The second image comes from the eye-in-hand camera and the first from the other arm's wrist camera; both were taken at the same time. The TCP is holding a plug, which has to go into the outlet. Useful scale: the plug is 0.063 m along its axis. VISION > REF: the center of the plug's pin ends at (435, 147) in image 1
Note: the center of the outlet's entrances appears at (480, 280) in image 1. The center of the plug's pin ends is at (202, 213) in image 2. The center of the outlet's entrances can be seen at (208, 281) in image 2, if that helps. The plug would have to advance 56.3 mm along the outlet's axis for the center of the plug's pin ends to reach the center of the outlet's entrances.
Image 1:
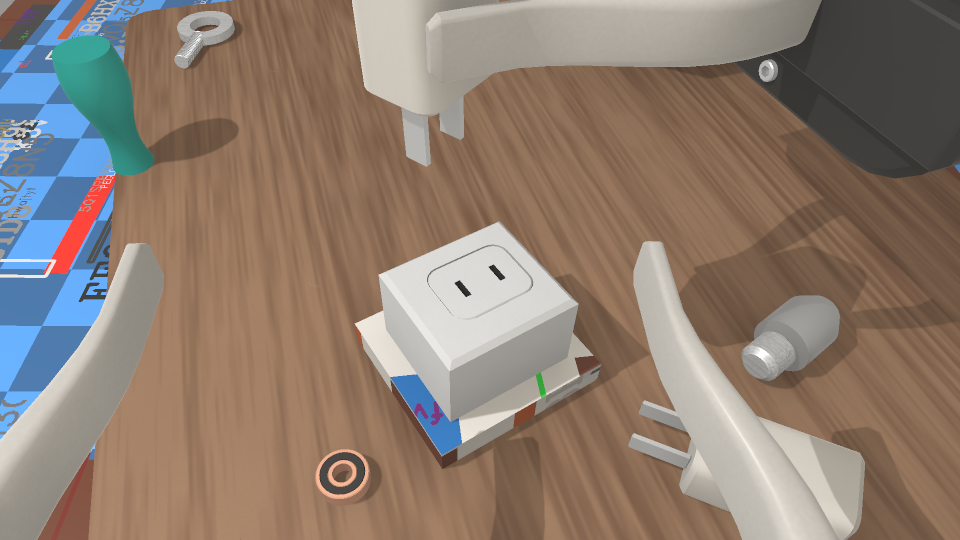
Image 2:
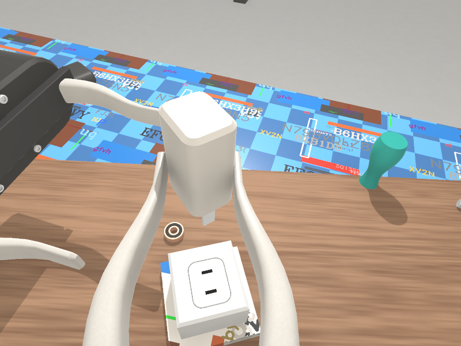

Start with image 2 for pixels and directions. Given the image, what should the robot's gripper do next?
Roll the plug 20° clockwise, as seen from its top. Move the plug 1.6 mm right and 14.0 mm closer to the camera. Then slide it straight in.

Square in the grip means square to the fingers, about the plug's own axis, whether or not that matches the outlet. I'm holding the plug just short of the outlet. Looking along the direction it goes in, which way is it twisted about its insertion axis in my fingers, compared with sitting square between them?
Counterclockwise

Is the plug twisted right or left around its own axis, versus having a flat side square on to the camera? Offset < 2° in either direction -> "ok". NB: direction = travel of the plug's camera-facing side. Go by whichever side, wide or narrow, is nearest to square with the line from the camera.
Right
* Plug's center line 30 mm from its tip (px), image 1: (428, 30)
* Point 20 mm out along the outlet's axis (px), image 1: (481, 234)
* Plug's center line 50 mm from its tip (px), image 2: (198, 140)
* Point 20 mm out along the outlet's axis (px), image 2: (208, 268)
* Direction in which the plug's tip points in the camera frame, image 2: [-0.04, 0.66, 0.75]
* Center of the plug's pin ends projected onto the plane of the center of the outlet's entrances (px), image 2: (205, 260)
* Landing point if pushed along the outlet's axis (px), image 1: (440, 298)

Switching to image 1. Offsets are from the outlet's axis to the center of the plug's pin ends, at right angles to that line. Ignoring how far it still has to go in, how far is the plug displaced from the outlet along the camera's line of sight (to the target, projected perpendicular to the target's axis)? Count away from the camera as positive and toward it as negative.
-7.2 mm

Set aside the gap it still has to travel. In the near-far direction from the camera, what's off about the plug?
It's too near the camera.
